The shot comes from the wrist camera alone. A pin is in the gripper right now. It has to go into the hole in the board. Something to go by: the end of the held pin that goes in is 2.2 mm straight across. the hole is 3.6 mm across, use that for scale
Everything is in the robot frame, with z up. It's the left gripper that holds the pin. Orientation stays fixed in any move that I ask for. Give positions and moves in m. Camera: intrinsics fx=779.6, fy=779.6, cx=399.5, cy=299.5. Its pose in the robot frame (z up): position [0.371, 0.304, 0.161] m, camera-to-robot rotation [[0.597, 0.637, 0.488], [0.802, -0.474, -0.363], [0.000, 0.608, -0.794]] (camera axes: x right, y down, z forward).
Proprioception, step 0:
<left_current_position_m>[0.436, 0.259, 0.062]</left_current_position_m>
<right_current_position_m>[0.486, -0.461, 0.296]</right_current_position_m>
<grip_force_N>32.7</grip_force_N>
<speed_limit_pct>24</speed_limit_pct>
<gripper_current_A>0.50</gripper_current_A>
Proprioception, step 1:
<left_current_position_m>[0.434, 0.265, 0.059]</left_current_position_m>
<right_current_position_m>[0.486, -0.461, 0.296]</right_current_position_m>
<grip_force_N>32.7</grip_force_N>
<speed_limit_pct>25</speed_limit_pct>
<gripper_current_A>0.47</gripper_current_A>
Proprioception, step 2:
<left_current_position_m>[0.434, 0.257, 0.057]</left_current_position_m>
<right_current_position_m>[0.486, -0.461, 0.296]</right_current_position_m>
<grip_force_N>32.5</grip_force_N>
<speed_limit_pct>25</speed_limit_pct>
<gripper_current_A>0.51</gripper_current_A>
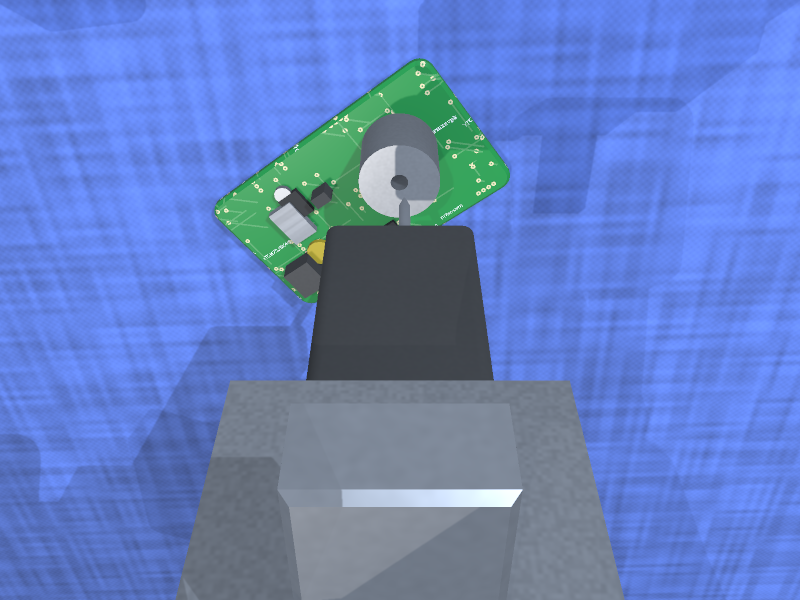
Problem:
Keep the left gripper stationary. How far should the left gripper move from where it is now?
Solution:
[0.000, 0.000, 0.000]
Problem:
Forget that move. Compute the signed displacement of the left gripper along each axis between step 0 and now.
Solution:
[-0.002, -0.002, -0.005]
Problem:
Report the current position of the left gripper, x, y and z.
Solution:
[0.434, 0.257, 0.057]
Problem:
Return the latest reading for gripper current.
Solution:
0.51 A
